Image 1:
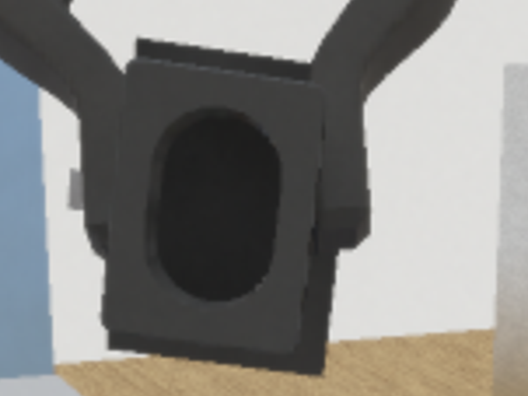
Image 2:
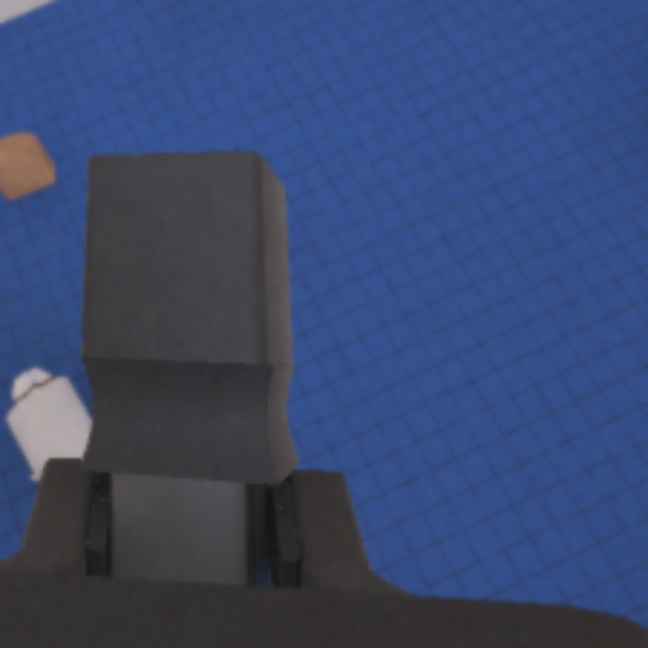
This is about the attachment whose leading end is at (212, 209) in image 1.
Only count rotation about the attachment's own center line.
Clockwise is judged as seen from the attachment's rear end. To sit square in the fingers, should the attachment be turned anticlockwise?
no
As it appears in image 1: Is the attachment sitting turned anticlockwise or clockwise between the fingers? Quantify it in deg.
11.5° clockwise
